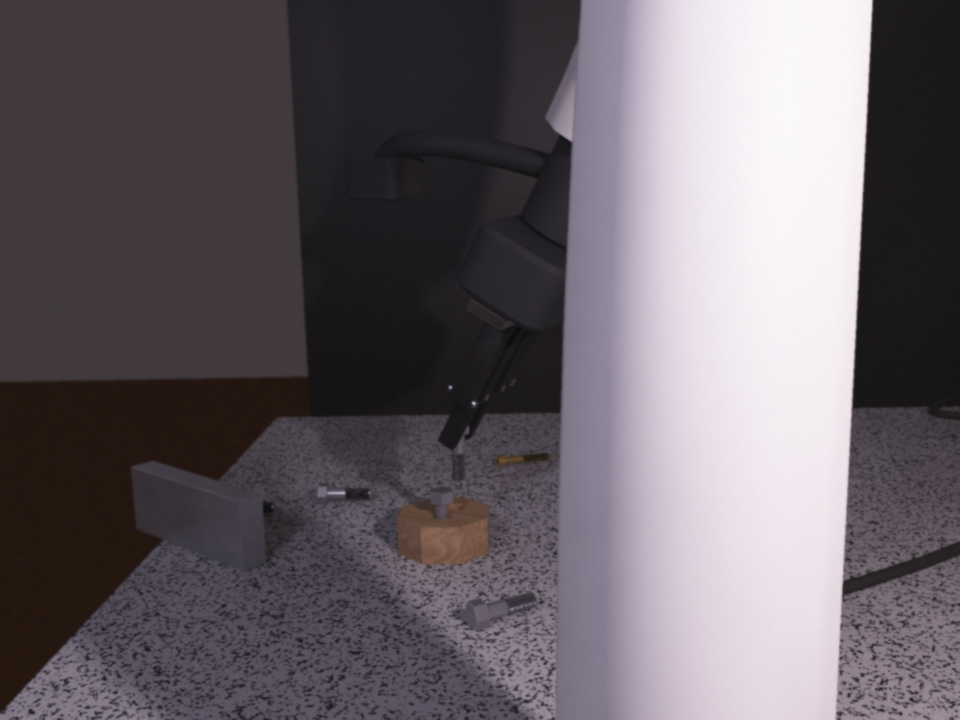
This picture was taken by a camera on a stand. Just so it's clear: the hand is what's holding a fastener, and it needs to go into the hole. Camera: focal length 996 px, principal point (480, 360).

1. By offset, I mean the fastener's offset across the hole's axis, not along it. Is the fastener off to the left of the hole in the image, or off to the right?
It's off to the right.
